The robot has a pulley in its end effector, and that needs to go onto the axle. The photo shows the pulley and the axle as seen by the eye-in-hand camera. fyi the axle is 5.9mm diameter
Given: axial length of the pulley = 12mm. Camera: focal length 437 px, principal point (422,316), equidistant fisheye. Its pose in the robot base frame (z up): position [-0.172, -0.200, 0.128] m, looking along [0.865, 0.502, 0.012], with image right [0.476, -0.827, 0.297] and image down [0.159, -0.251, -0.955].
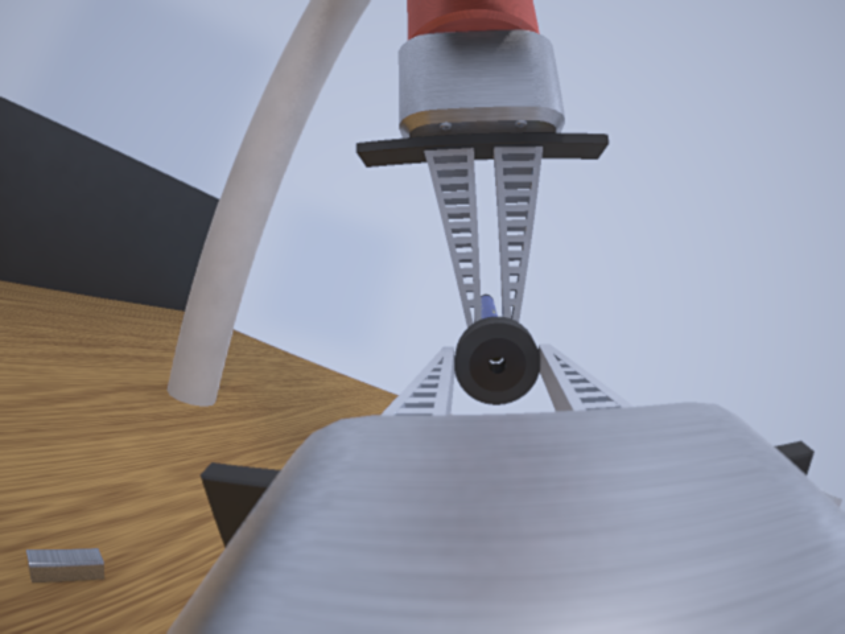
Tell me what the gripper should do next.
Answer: It's lined up and straight, so slide it straight on.
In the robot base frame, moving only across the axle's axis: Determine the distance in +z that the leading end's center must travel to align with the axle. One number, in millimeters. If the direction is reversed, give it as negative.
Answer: 0.0
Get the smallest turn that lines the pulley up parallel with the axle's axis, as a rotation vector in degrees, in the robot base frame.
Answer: [0, 0, 0]
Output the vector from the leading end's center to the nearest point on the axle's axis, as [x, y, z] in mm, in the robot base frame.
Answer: [0.0, -0.1, 0.0]
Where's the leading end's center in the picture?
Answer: (496,355)
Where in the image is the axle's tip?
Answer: (496,355)
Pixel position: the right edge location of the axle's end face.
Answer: (503,354)
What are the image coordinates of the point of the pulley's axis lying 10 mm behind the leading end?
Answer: (497,364)
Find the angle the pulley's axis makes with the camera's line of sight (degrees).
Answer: 19 degrees
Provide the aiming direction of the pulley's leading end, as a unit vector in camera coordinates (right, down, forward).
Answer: [0.10, -0.23, 0.97]
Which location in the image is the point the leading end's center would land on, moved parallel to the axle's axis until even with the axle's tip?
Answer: (495,355)
